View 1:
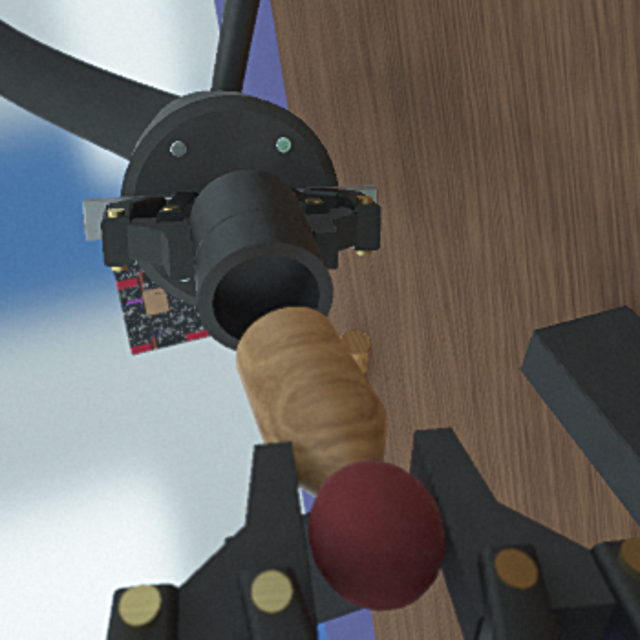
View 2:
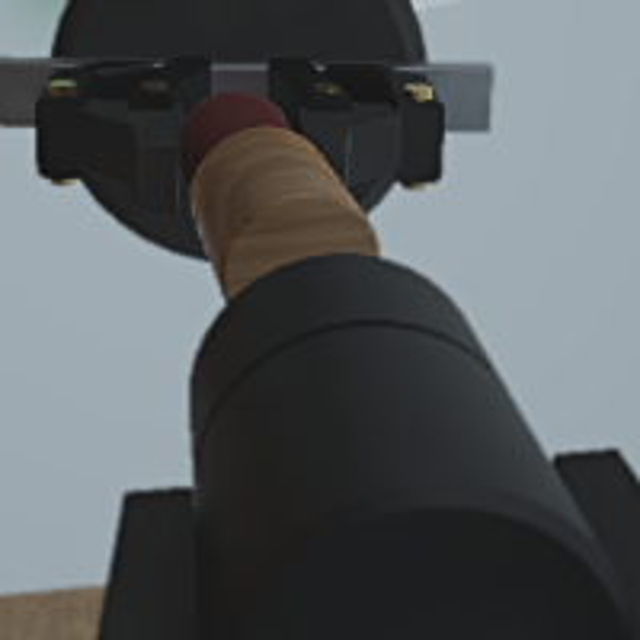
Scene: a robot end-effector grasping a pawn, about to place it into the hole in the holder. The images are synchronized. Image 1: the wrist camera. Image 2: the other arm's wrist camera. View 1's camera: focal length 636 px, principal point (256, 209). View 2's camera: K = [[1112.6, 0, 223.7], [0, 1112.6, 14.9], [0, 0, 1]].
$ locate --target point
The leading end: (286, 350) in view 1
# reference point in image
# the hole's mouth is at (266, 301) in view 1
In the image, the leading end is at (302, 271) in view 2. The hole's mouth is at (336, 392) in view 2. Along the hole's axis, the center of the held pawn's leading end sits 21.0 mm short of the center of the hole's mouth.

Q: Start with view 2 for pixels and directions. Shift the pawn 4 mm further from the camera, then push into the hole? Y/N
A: No. Swing the pawn's back end 6° to the right and 5° further from the camera, pivoting on its leading end. Then make that move, and guide it straight in.
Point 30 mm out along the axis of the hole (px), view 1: (291, 399)
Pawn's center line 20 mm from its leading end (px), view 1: (322, 424)
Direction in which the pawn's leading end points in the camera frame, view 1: [-0.25, -0.41, 0.88]
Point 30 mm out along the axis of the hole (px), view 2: (298, 267)
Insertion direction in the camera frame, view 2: [0.06, 0.21, -0.98]
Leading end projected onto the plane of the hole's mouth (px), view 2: (330, 360)
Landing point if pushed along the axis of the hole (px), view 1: (269, 287)
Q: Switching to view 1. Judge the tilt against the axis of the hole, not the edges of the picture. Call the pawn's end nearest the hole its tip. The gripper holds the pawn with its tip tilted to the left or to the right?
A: The tip is tilted to the left.
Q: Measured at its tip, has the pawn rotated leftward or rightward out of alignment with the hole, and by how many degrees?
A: Leftward, 7°
